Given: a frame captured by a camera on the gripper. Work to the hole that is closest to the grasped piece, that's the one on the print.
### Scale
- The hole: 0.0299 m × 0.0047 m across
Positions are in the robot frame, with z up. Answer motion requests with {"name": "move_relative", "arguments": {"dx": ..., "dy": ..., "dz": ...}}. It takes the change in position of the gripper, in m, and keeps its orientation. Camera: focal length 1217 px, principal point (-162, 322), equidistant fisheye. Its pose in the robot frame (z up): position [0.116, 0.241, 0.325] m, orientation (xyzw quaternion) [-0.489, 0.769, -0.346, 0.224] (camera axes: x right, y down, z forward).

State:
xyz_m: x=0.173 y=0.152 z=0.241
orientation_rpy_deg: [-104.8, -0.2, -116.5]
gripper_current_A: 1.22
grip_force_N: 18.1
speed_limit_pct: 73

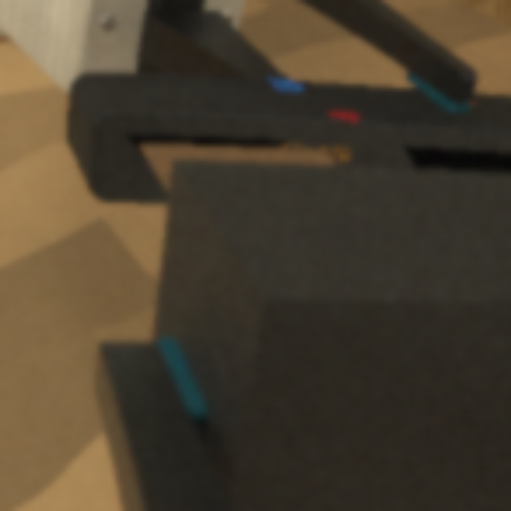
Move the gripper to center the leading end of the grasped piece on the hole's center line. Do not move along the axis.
{"name": "move_relative", "arguments": {"dx": -0.004, "dy": -0.003, "dz": -0.007}}

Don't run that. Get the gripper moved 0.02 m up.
{"name": "move_relative", "arguments": {"dx": 0.000, "dy": 0.000, "dz": 0.020}}
